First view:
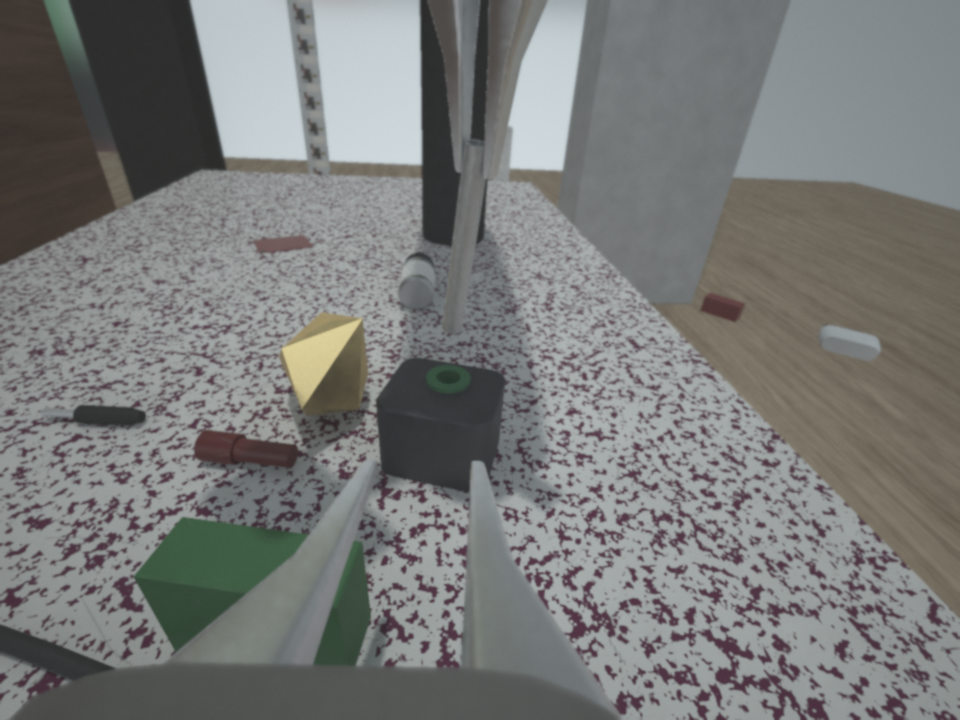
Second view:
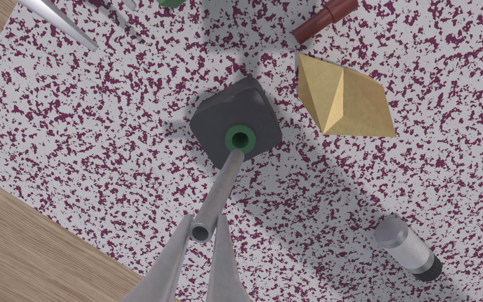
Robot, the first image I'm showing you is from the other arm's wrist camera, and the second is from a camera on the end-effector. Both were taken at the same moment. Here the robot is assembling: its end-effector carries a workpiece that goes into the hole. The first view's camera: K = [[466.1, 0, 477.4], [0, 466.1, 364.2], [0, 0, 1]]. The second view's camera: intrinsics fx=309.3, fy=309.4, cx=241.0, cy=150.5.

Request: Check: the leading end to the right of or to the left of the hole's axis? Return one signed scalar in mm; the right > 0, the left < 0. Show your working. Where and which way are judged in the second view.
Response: Leading end at (237,156), hole at (240,140)
Gap along the axis ≈ 25.6 mm
Pushed straight in, it lands at (238,140)
Its miss has a component of 2.1 px to the left
Scale that way ≈ 1.53 px/mm
Offset = 2.1 / 1.53 = 1.4 mm
Answer: -1.4
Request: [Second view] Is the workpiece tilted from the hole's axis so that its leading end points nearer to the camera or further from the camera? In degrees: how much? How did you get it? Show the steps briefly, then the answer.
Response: Leading end at (237,156)
50 mm back along its center line: (216,199)
If it were straight, that would be at (233,203)
The difference has a component of 1.7 px nearer to the camera
At about 2.01 px/mm, that's 1.7 / 2.01 = 0.8 mm
Its back end leans asin(0.8 / 50) = 1° that way, so its leading end points further from the camera
Answer: 1° further
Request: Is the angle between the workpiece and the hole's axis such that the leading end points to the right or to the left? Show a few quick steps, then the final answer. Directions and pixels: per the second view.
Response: Leading end at (237,156)
50 mm back along its center line: (216,199)
If it were straight, that would be at (233,203)
The difference has a component of 17.8 px to the left
At about 2.34 px/mm, that's 17.8 / 2.34 = 7.6 mm
Its back end leans asin(7.6 / 50) = 9° that way, so its leading end points to the right
Answer: right
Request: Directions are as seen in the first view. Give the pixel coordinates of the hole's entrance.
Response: (448,376)
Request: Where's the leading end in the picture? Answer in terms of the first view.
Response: (452,328)
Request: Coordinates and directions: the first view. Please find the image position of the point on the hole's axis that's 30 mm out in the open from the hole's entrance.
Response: (449,317)
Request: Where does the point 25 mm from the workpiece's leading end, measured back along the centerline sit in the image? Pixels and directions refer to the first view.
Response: (459,276)
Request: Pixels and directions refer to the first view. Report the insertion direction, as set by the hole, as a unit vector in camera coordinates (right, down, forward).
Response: [-0.06, 0.84, 0.53]
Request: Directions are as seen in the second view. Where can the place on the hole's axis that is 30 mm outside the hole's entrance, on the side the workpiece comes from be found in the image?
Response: (239,159)
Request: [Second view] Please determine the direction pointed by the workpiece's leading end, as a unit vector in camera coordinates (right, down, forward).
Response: [0.16, -0.36, 0.92]
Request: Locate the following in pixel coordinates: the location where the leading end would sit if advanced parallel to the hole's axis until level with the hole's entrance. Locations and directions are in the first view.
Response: (450,378)
